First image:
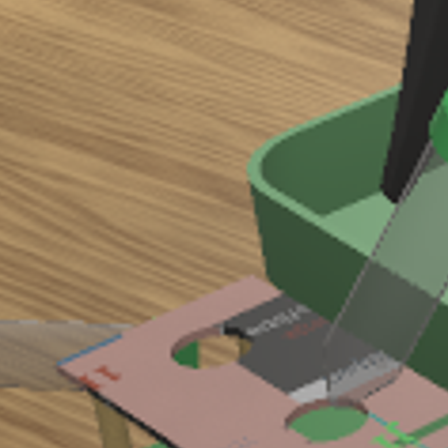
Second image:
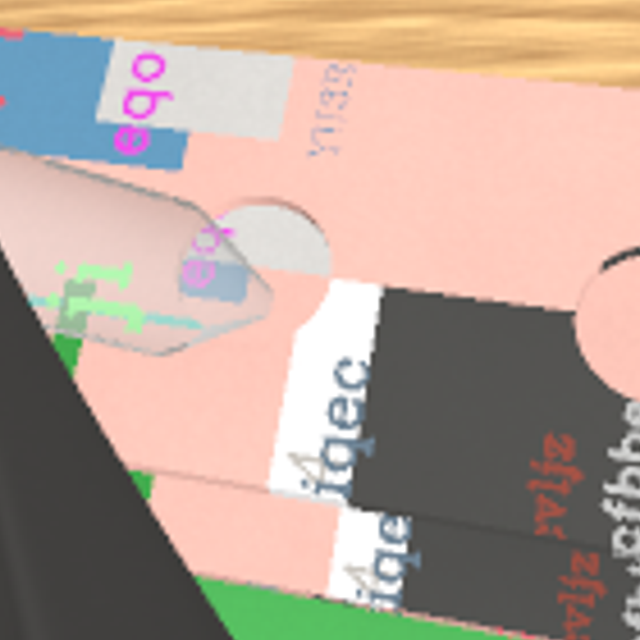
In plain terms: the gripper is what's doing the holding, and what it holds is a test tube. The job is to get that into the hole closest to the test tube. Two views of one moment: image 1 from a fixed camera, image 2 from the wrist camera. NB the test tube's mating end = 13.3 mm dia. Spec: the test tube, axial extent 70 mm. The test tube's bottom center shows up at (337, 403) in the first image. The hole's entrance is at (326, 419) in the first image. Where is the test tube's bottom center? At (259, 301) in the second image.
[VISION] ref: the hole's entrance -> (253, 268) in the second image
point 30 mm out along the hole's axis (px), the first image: (298, 264)
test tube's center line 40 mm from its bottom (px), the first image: (423, 244)
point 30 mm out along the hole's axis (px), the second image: (183, 113)
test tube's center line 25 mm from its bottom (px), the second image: (55, 246)
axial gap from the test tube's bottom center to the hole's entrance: 1.0 mm
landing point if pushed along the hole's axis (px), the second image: (261, 306)
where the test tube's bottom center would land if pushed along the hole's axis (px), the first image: (338, 408)
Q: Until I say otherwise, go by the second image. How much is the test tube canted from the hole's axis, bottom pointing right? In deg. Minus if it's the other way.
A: 32
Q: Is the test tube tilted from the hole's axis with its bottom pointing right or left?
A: right
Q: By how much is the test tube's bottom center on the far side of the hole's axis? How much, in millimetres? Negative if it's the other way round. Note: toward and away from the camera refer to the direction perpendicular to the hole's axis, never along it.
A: -3.6
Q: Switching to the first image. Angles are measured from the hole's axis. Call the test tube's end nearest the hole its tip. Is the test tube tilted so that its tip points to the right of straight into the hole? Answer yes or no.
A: no
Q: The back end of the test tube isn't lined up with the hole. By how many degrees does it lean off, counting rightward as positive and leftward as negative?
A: +26°
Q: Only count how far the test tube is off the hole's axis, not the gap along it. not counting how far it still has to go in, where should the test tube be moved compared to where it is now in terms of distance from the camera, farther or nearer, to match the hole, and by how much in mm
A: nearer, 2.9 mm
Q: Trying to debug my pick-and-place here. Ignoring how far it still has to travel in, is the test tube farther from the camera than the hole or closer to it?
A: Farther
